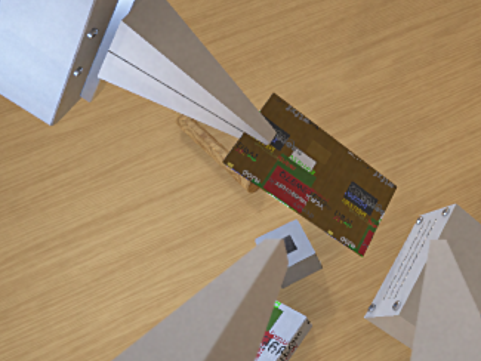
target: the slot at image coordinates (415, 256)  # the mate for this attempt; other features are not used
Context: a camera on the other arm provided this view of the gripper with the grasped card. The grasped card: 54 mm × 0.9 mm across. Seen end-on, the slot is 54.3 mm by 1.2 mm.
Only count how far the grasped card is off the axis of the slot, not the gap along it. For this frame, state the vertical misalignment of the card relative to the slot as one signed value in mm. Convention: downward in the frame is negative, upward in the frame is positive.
+4.4 mm
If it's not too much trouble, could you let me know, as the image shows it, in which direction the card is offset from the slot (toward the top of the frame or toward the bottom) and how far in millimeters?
Toward the top of the frame, 4.4 mm
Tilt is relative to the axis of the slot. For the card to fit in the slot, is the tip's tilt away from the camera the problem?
No
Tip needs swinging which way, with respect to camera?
Away from the camera.
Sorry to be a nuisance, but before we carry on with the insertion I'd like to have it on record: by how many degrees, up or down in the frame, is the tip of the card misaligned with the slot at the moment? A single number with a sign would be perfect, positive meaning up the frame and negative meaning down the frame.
+2°
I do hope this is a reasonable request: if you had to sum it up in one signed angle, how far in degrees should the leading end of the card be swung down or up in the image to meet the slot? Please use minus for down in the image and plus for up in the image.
-2°
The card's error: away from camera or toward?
Away from the camera.
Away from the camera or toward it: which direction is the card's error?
Away from the camera.
